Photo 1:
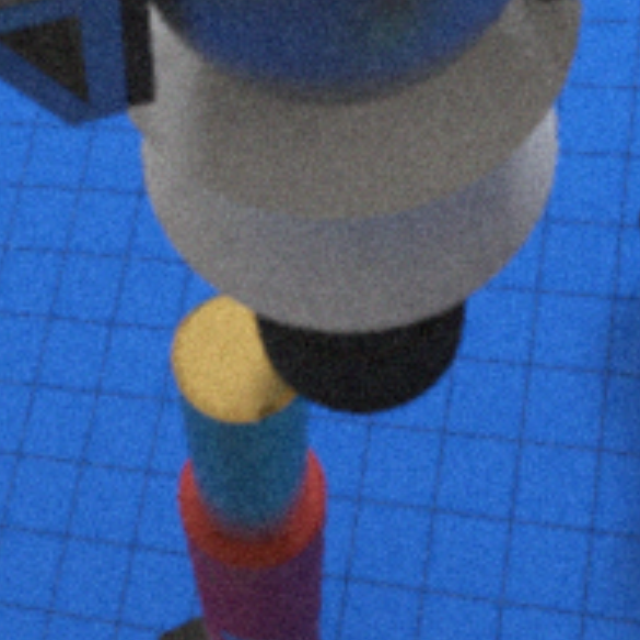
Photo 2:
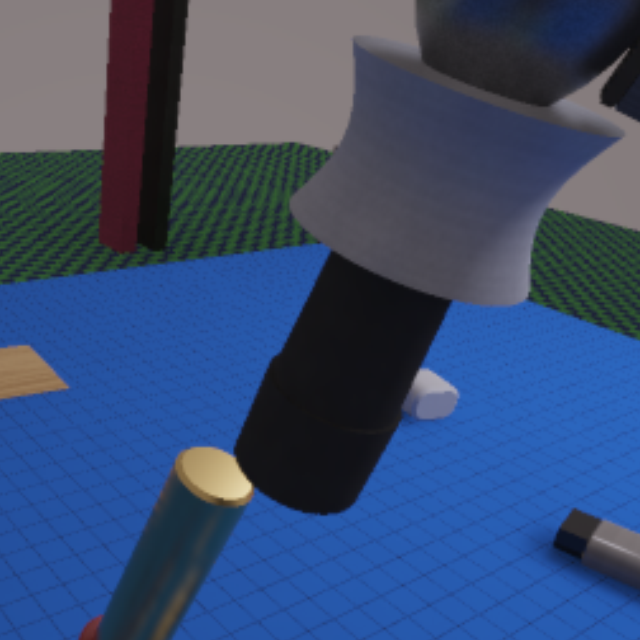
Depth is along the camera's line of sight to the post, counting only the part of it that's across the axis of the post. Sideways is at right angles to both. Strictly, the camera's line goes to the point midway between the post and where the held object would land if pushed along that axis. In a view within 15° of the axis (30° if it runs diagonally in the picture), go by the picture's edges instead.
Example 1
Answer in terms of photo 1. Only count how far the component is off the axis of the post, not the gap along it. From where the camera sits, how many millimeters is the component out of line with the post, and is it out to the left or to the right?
10 mm, to the right
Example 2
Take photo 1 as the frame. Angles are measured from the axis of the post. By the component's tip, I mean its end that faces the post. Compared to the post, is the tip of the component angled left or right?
Right.
